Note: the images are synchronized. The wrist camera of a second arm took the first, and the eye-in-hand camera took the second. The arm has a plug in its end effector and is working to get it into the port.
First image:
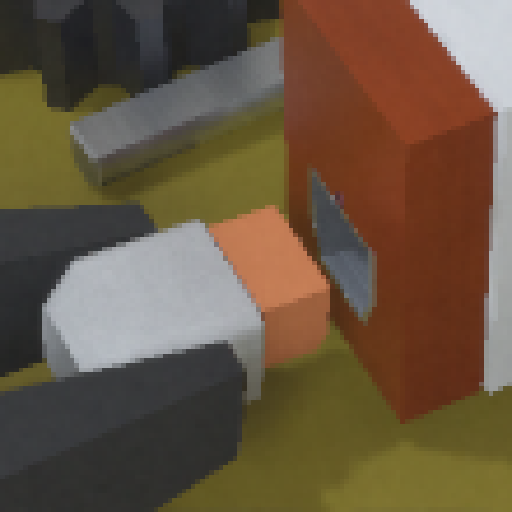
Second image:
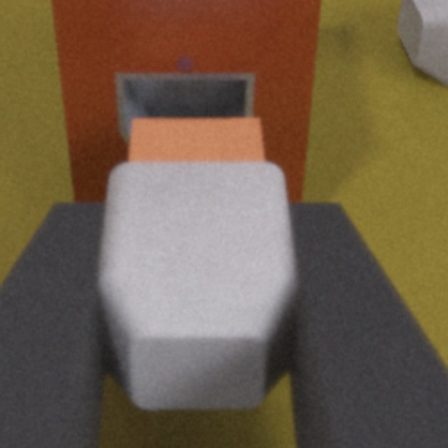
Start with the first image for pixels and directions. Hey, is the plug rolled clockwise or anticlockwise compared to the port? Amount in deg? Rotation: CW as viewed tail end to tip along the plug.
0 degrees
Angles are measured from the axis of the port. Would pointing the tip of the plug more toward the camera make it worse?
No
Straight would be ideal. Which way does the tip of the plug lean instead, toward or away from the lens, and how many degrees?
Away from the lens, 3°
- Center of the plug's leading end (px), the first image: (301, 283)
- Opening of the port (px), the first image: (341, 251)
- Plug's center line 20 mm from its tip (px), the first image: (166, 329)
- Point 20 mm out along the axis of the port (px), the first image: (207, 302)
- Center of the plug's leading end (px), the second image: (196, 161)
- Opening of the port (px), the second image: (185, 121)
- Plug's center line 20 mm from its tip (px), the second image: (197, 268)
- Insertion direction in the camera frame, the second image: [0.00, -0.57, 0.82]
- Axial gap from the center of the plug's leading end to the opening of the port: 7 mm
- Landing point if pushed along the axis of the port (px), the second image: (196, 129)
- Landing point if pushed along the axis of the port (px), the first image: (346, 265)
